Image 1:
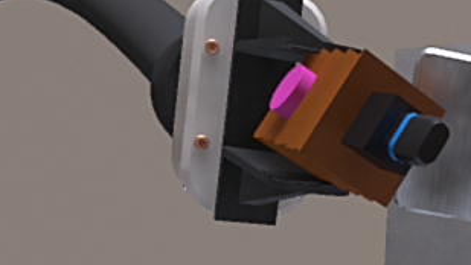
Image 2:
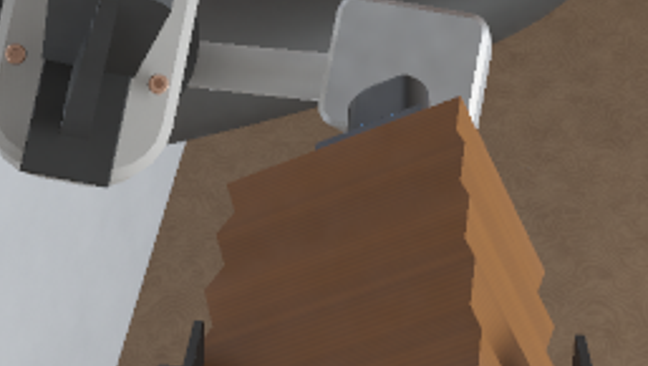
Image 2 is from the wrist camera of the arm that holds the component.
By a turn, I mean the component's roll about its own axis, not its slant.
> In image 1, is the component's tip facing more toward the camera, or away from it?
toward
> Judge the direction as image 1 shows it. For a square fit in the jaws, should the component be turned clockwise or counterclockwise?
counterclockwise
